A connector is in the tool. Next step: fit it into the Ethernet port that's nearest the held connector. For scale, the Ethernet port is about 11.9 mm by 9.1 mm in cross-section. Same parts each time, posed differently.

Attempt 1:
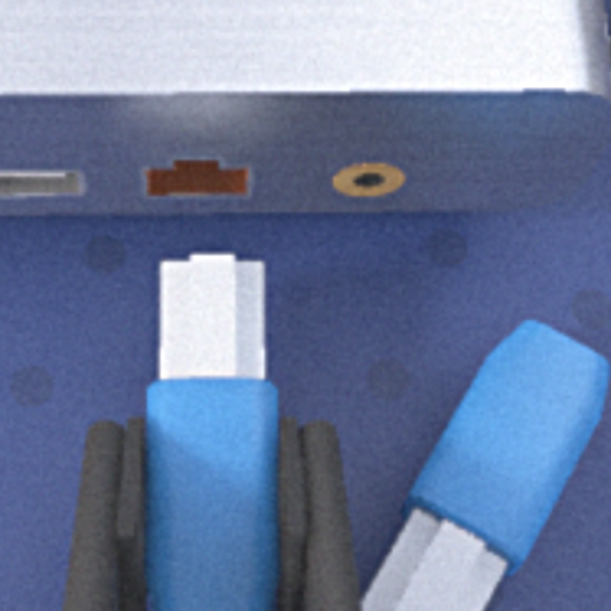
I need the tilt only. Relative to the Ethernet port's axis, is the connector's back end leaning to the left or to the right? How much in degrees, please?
Left, 1°
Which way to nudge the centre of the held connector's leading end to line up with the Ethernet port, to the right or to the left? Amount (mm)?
Left, 2 mm
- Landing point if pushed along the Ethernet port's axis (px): (211, 194)

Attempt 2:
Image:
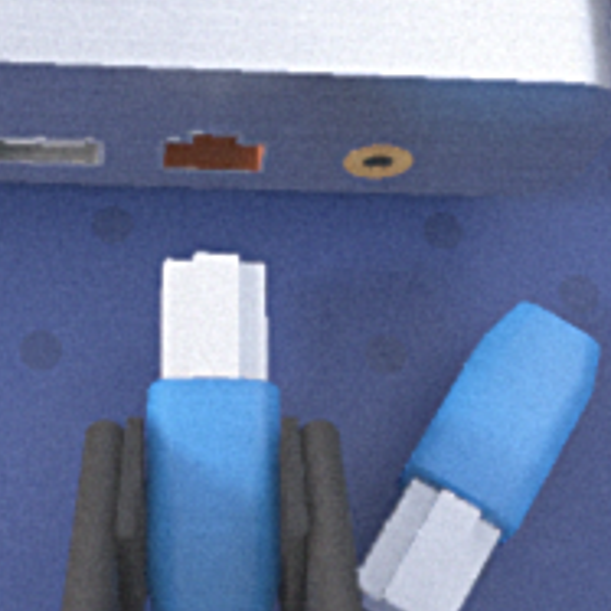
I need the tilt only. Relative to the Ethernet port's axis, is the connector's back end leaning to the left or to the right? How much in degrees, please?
0°
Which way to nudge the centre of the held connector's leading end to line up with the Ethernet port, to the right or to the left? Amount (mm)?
0 mm
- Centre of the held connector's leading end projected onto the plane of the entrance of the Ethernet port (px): (212, 156)

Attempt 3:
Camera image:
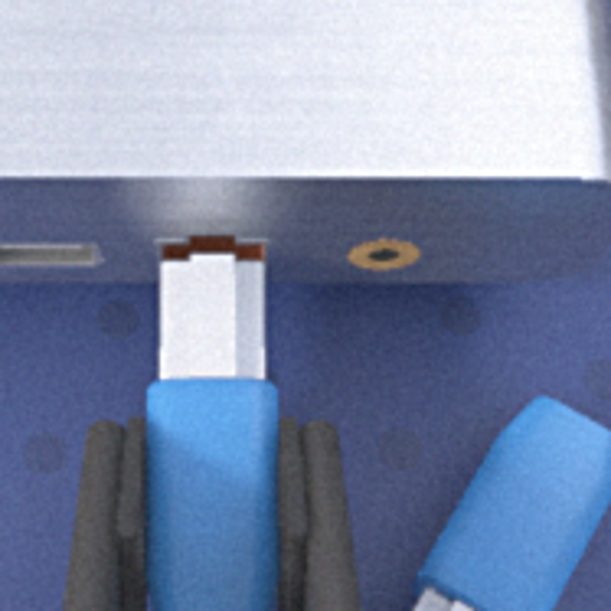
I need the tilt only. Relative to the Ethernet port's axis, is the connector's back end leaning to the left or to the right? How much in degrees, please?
0°
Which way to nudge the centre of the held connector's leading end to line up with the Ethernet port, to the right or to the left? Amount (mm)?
0 mm
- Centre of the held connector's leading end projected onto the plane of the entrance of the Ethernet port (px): (212, 254)
